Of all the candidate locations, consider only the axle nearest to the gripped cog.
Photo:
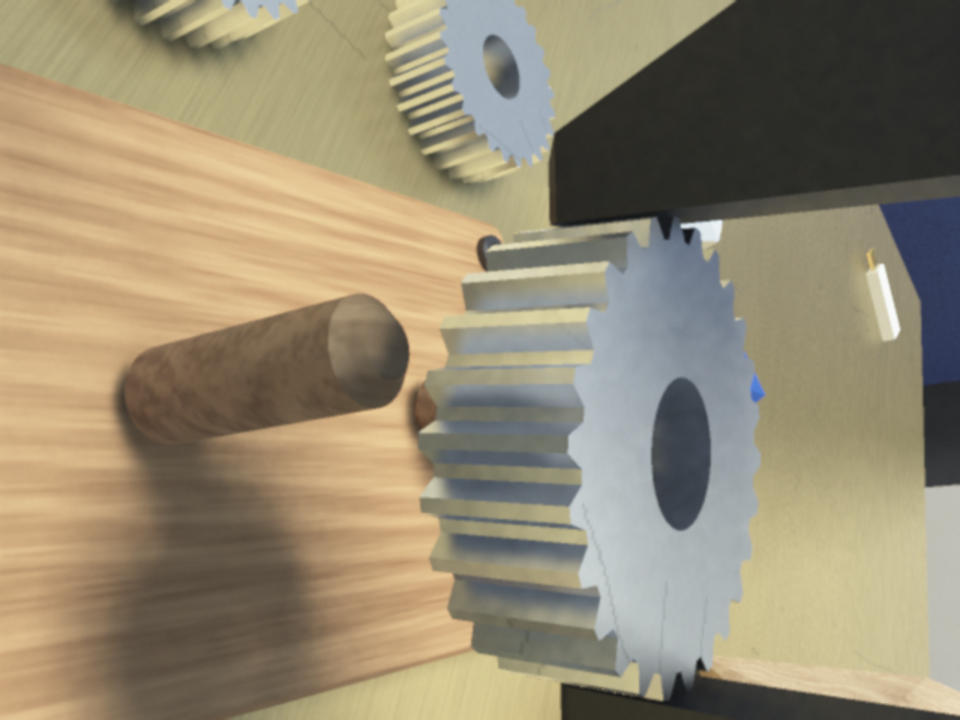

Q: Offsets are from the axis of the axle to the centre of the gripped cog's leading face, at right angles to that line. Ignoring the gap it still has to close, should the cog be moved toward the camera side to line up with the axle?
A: Yes
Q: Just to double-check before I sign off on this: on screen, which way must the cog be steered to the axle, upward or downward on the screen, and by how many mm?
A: Upward, 10 mm
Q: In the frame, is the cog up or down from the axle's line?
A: It's down from the line in the frame.
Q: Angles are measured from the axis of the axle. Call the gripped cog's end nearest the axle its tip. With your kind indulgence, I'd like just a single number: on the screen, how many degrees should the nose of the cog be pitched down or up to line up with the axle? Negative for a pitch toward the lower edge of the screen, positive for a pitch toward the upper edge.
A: -8°
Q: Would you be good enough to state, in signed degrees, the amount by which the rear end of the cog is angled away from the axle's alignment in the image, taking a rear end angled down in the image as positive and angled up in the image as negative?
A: +8°
